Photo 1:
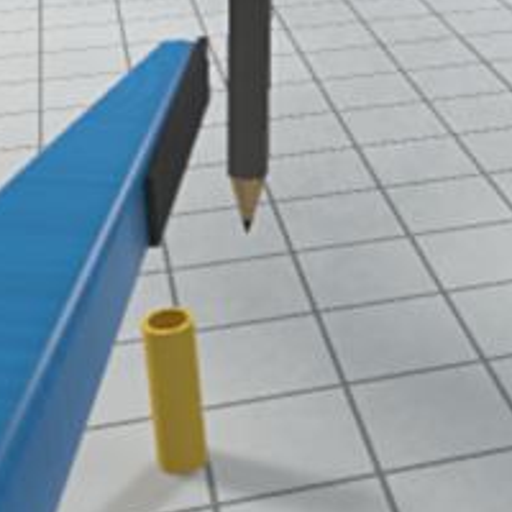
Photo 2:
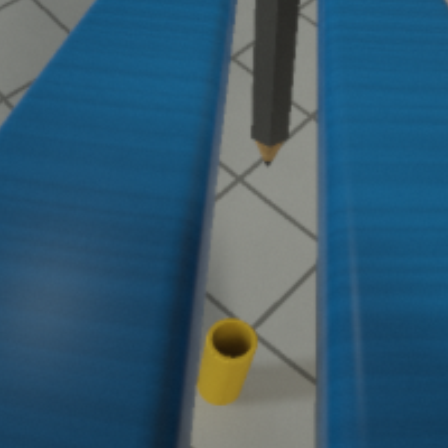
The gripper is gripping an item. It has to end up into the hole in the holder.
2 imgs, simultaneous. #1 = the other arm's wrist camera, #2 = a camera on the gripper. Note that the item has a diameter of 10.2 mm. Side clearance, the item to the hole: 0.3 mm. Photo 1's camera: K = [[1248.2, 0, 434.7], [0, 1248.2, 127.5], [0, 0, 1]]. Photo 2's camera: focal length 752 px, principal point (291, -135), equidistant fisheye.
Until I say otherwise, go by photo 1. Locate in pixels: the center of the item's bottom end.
(247, 231)
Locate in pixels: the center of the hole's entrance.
(167, 319)
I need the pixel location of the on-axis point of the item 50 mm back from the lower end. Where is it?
(249, 21)
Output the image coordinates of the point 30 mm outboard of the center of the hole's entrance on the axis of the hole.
(156, 216)
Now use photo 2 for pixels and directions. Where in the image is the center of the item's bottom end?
(267, 165)
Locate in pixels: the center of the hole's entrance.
(232, 340)
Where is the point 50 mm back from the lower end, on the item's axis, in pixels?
(275, 26)
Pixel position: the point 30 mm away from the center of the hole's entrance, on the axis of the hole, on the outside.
(244, 297)
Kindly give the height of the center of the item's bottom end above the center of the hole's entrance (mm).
36.9 mm
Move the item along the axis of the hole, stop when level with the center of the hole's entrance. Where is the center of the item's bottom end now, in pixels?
(251, 233)
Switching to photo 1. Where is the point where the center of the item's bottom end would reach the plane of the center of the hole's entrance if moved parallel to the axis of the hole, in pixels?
(257, 367)
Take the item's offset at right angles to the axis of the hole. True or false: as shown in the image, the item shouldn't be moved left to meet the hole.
False
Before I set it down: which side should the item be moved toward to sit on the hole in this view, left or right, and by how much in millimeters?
Left, 21.1 millimeters
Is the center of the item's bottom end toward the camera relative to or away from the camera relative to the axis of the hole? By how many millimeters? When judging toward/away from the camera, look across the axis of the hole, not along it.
toward, 28.0 mm
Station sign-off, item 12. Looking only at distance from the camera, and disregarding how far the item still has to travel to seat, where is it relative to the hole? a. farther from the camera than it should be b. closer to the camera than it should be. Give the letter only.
b
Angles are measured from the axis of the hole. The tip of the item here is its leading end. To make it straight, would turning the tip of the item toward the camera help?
No
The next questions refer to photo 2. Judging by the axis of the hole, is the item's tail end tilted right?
no
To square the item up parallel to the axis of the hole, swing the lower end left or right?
left
